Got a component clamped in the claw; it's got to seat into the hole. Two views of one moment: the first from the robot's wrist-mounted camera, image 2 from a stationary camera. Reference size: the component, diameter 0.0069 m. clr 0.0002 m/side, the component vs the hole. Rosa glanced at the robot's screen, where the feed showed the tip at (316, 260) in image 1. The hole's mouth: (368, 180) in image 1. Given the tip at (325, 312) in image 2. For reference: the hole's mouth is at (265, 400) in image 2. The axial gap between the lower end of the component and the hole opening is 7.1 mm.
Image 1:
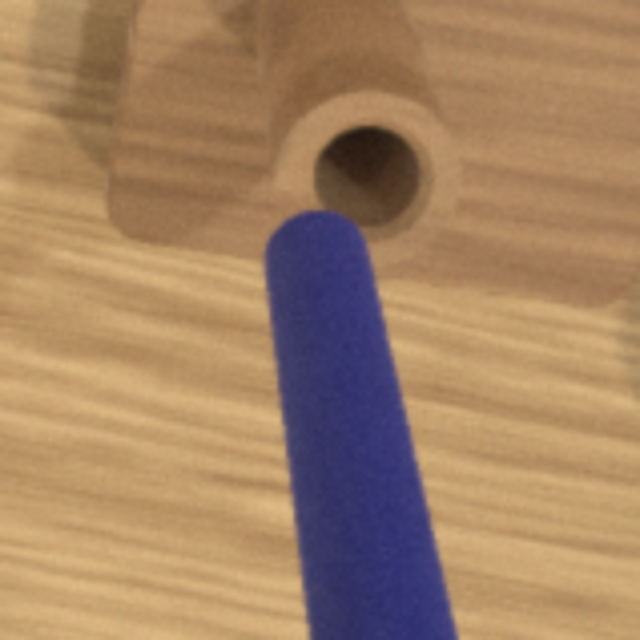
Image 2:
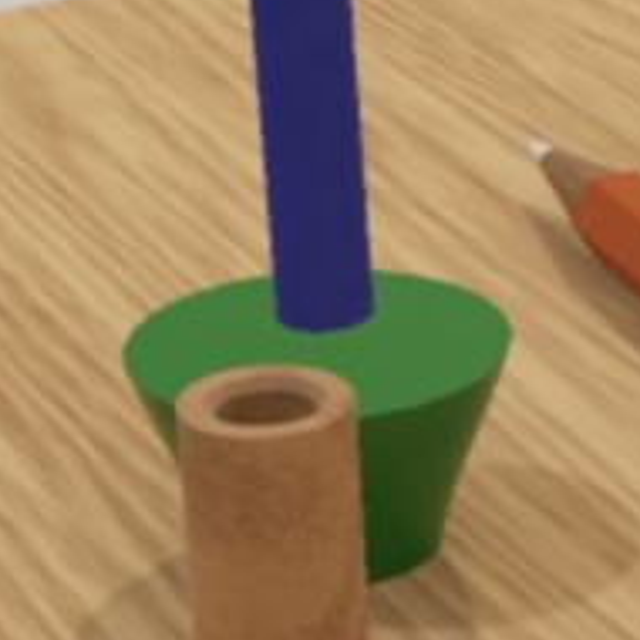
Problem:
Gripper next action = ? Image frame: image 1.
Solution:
Shift the component 4.4 mm right and 2.0 mm to the near side. Then guide it straight in.
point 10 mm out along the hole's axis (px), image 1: (380, 235)
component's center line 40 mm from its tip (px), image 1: (366, 543)
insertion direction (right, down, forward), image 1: [-0.10, -0.30, 0.95]
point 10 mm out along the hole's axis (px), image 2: (256, 269)
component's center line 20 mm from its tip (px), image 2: (303, 42)
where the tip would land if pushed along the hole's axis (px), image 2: (330, 405)
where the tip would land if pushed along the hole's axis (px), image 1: (309, 221)

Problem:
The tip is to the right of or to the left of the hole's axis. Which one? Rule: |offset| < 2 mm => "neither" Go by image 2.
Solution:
right
